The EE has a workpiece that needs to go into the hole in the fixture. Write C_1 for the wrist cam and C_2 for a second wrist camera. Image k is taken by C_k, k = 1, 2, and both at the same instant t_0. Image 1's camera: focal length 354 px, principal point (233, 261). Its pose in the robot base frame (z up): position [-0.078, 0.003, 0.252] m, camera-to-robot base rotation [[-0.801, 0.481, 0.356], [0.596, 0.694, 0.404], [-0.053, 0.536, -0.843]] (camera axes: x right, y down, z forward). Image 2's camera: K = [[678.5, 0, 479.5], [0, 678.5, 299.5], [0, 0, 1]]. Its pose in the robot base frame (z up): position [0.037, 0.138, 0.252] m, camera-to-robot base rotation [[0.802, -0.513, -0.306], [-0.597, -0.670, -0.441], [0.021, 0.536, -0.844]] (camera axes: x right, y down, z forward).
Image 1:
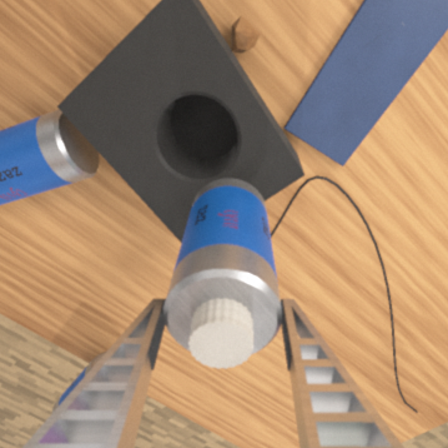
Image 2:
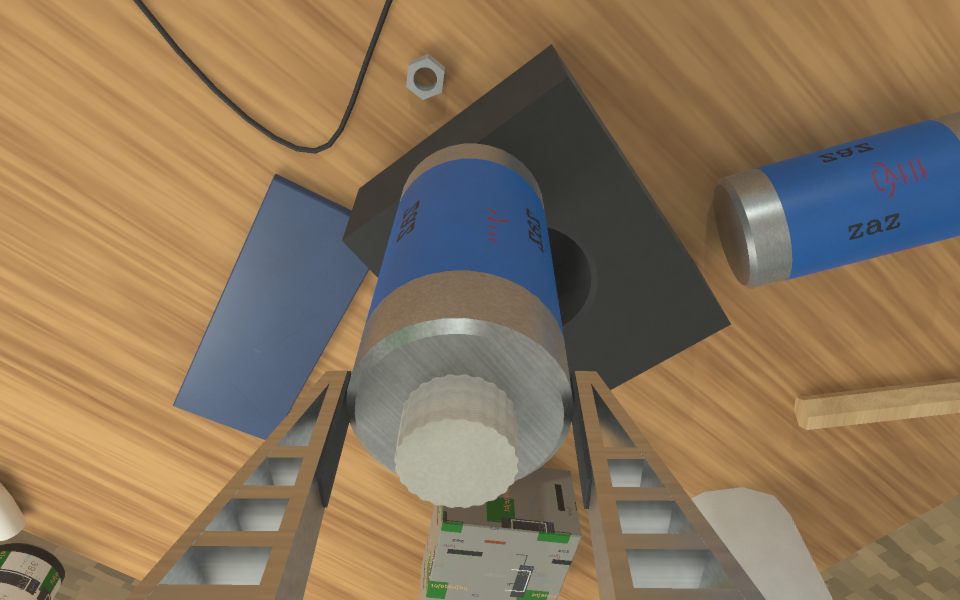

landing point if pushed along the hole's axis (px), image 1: (230, 202)
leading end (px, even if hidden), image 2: (472, 210)

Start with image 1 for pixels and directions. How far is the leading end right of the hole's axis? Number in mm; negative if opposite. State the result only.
30
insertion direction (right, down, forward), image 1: [0.05, -0.54, 0.84]

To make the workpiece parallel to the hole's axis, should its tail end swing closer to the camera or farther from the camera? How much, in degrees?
farther, 1°
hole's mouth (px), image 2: (526, 287)

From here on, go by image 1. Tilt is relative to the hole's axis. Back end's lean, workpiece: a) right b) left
a

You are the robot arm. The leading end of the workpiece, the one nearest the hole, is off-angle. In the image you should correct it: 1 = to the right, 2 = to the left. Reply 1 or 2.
1
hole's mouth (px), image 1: (196, 140)
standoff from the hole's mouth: 16 mm
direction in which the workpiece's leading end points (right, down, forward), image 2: [0.02, -0.54, 0.84]
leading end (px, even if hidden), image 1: (229, 213)

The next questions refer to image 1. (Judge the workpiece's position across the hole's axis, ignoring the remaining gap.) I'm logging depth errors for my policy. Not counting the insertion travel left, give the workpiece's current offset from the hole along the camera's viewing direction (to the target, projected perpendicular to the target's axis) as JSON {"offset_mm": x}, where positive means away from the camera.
{"offset_mm": 30}
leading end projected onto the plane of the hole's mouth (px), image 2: (471, 189)
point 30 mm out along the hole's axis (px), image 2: (533, 335)
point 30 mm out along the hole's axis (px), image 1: (188, 155)
